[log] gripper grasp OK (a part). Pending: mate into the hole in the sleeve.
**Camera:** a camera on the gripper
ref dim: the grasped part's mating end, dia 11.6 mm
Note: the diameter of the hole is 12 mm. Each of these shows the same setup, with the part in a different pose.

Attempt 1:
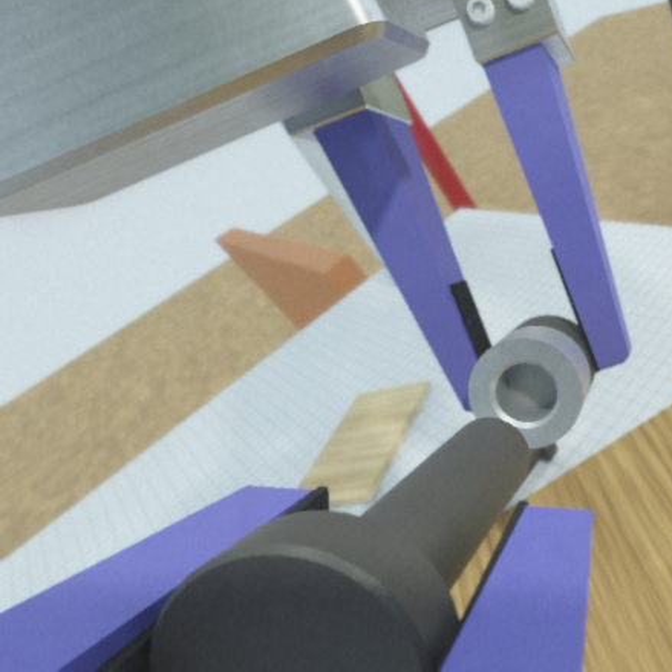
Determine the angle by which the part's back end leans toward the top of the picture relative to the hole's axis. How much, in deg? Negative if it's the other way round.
3
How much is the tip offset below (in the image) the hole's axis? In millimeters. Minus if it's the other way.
0.0

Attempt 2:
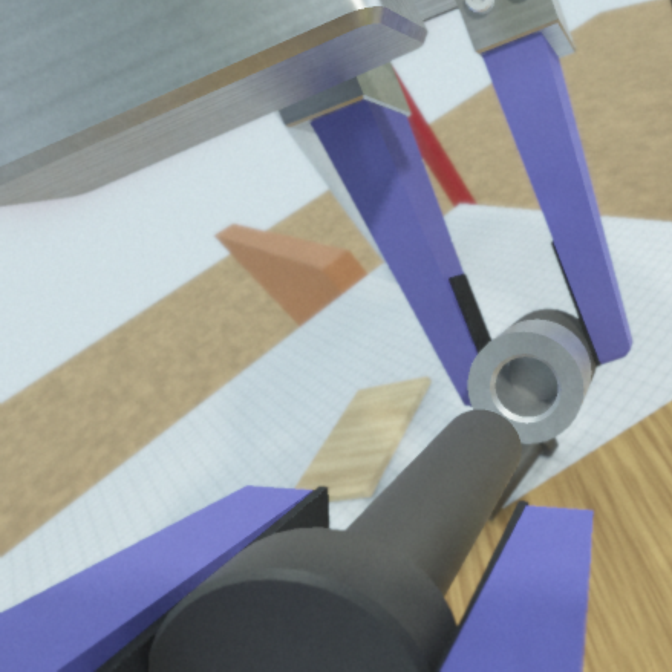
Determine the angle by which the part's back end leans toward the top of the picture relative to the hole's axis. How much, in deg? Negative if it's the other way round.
0
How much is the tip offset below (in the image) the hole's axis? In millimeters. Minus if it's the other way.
0.0

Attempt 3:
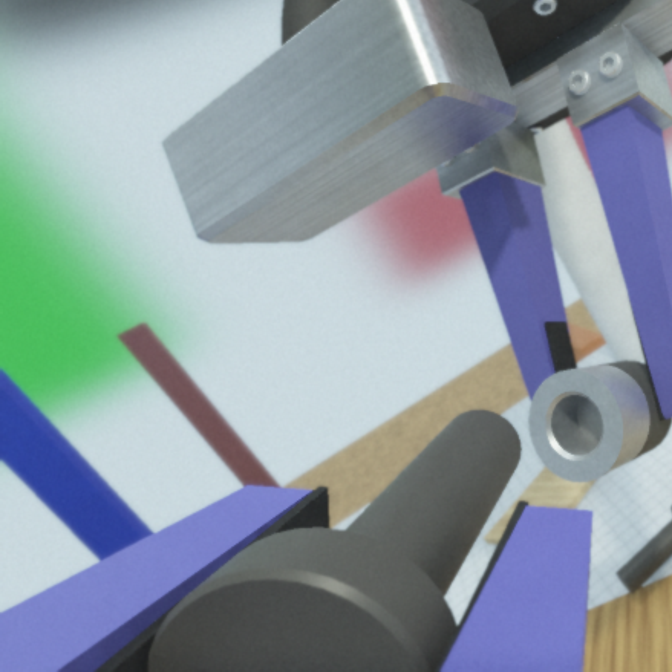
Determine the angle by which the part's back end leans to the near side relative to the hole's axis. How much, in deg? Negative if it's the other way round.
19
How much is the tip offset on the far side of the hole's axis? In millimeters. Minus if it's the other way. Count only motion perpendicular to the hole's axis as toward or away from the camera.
-5.7
